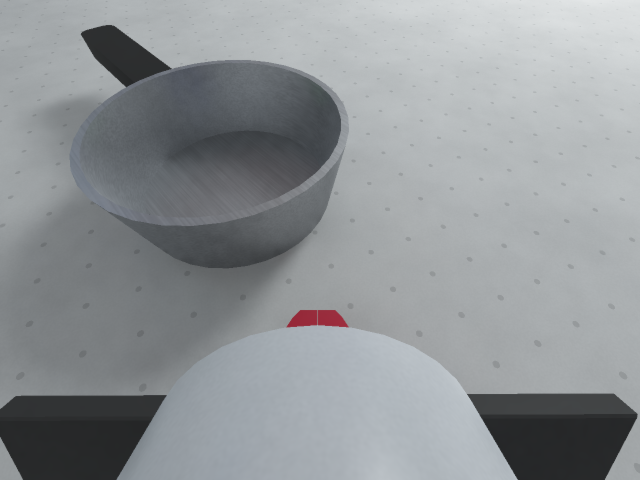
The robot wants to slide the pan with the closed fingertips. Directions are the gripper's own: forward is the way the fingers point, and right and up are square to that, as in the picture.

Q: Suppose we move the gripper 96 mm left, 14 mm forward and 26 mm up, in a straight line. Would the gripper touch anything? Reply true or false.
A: false

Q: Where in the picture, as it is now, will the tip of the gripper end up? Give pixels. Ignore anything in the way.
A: (78, 240)

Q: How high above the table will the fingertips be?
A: 22 mm

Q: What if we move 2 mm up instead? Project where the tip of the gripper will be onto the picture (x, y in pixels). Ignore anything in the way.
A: (317, 311)

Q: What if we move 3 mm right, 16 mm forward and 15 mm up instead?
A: (323, 263)
